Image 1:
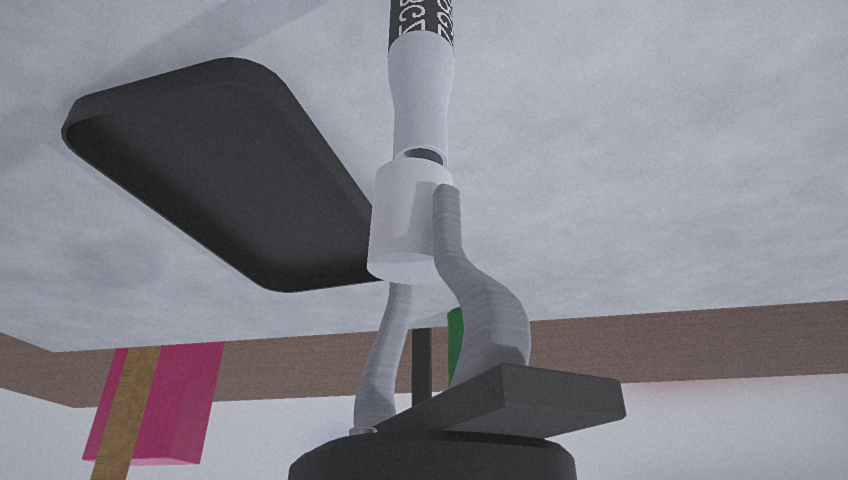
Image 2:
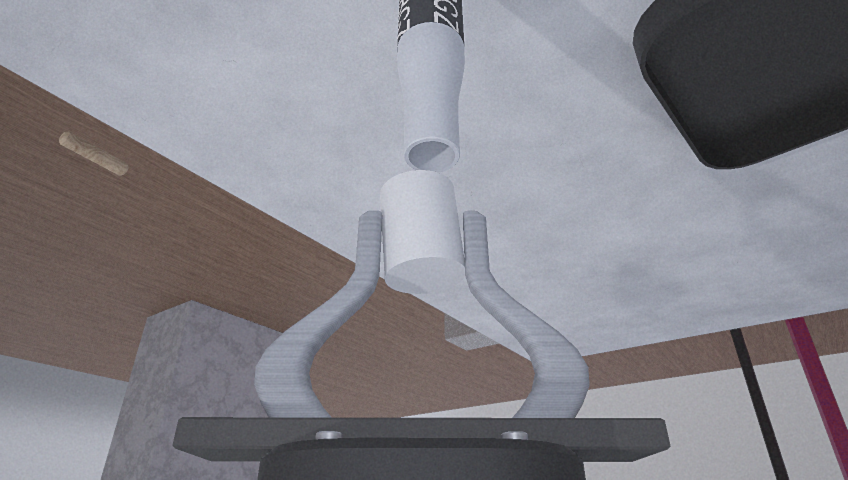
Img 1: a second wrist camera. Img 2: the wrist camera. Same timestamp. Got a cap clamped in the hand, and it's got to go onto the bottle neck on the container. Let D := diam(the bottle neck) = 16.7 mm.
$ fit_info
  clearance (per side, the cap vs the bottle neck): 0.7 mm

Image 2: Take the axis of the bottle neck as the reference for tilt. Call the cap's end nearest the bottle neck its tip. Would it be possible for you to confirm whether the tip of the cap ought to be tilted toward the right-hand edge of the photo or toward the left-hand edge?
It ought to be tilted toward the right-hand edge.

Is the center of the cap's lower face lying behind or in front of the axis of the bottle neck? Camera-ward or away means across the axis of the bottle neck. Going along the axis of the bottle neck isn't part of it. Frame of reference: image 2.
behind

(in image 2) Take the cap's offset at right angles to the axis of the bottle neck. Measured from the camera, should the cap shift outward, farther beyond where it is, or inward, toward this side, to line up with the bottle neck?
Inward

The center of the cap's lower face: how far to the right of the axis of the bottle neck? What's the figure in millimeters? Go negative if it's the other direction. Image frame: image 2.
-4.3

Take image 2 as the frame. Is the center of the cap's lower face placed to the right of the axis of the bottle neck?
no

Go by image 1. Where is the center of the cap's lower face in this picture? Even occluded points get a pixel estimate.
(413, 179)

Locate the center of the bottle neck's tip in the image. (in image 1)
(420, 163)

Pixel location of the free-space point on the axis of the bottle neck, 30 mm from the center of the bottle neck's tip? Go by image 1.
(419, 250)

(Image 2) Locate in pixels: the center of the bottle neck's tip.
(431, 156)

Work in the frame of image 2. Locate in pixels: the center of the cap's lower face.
(417, 192)

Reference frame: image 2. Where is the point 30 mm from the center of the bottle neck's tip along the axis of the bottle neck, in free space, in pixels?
(432, 245)

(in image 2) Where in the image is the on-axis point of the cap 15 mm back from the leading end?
(421, 236)

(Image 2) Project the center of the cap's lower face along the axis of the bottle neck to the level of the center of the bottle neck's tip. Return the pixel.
(417, 164)

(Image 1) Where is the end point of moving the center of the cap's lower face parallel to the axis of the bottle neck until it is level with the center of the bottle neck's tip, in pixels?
(414, 151)

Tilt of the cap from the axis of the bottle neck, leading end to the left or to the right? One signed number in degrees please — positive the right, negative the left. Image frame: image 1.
2.0

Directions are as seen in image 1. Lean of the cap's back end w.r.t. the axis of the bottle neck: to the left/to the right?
left
